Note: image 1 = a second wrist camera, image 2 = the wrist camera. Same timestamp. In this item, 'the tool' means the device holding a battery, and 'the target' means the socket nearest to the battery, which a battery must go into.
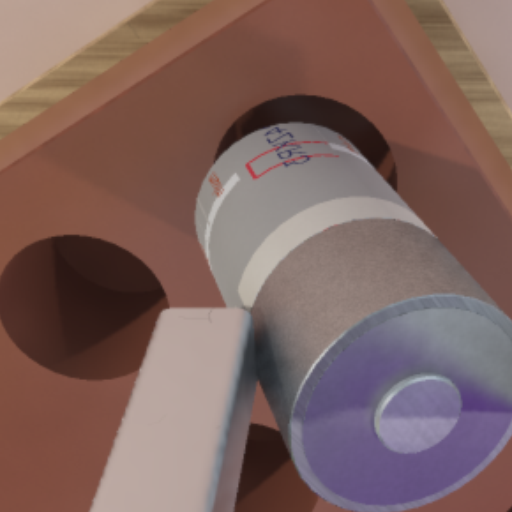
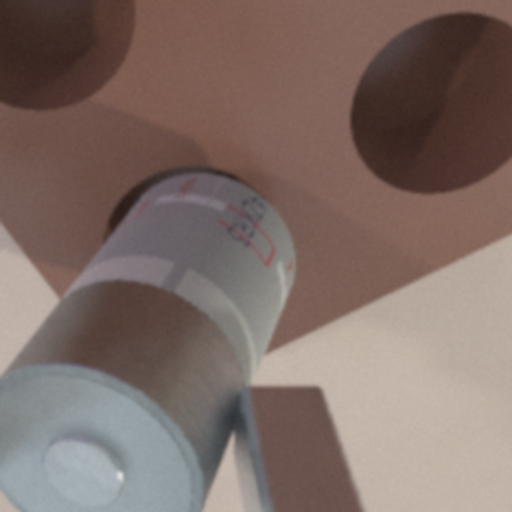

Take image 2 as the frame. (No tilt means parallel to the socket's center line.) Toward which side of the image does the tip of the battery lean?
Right
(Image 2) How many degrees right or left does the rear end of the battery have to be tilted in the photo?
21° right.
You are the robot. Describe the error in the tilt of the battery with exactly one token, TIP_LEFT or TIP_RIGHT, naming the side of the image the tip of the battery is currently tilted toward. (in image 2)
TIP_RIGHT
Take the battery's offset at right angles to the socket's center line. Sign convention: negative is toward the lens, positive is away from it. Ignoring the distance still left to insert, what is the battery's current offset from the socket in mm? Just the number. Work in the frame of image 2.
-1.5
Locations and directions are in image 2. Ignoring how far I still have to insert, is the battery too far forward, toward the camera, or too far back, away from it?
It's too far forward.
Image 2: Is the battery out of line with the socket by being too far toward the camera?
Yes
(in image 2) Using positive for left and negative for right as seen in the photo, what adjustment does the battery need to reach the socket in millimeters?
+3.2 mm
